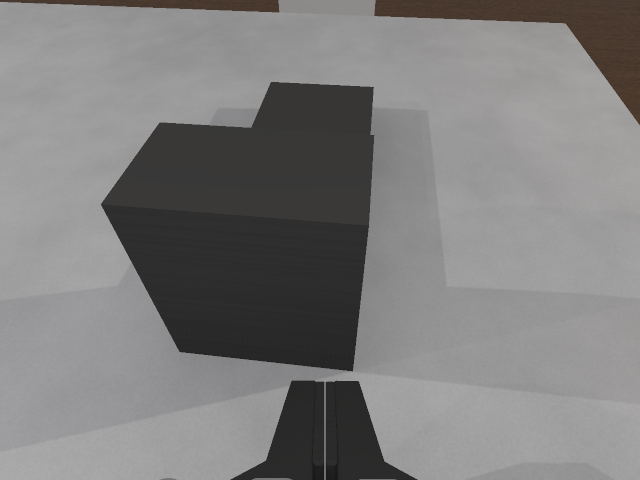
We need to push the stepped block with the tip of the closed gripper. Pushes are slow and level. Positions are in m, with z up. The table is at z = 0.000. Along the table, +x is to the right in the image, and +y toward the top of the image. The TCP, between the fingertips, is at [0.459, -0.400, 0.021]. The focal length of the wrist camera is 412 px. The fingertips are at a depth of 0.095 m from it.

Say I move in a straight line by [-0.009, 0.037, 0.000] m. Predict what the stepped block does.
It slides along with almost no turn.

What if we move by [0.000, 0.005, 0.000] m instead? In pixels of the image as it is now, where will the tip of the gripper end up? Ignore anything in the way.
[324, 401]

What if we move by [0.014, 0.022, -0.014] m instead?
[373, 364]

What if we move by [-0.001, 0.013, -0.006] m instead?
[321, 381]

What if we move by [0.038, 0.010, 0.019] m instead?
[502, 343]

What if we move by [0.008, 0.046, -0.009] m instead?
[347, 285]
